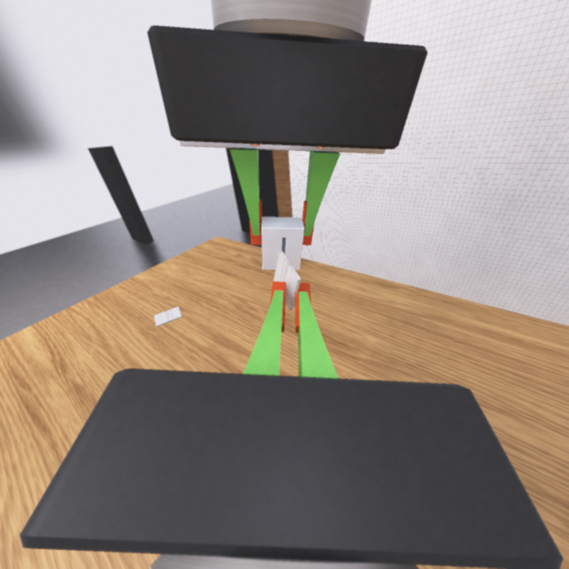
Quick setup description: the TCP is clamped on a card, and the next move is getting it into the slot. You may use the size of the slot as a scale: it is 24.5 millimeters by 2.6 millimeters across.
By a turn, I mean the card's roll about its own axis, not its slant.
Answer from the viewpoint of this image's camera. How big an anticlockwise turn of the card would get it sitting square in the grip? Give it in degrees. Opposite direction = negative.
8.5

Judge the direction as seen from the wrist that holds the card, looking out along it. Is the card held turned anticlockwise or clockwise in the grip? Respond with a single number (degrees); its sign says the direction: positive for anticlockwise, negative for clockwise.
-8.5

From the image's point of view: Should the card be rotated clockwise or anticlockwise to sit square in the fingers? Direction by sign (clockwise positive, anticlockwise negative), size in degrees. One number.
-8.5
